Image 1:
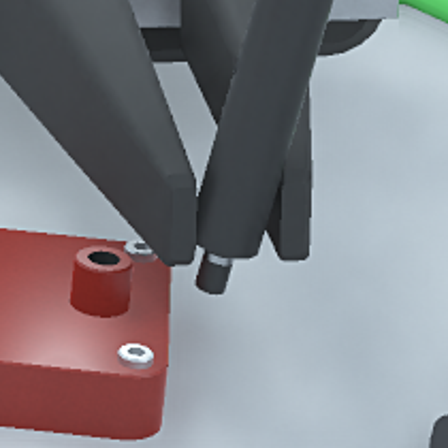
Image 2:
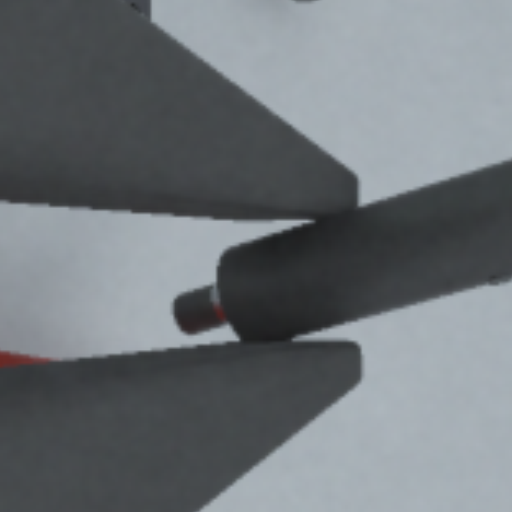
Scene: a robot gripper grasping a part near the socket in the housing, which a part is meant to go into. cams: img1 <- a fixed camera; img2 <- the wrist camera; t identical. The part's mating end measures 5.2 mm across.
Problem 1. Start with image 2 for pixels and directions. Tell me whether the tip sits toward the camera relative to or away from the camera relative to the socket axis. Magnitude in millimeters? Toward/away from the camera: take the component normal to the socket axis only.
away, 11.5 mm
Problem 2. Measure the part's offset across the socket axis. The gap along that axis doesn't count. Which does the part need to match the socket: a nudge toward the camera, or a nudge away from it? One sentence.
It needs a nudge toward the camera.
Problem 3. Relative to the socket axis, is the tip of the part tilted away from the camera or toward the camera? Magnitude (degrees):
away, 1°
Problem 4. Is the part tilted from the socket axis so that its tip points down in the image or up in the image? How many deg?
down, 9°
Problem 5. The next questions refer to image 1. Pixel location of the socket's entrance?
(104, 258)
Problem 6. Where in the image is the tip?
(209, 287)
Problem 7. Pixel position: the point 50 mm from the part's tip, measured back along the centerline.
(290, 14)
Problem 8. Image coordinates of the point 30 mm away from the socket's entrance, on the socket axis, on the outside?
(121, 95)
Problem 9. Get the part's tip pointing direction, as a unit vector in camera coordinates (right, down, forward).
[-0.23, 0.93, 0.30]
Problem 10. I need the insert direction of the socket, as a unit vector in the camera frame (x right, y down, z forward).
[-0.07, 0.94, 0.32]
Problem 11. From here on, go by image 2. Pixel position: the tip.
(185, 315)
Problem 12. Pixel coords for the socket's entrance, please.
(126, 465)
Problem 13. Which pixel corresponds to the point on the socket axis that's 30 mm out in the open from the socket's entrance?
(382, 453)
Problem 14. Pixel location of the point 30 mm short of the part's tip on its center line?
(413, 247)
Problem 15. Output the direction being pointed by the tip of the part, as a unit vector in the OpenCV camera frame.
[-0.91, 0.25, 0.33]
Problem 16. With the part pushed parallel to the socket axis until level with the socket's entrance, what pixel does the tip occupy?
(177, 315)
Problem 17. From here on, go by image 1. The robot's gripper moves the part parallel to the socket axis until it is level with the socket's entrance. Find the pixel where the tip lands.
(208, 293)
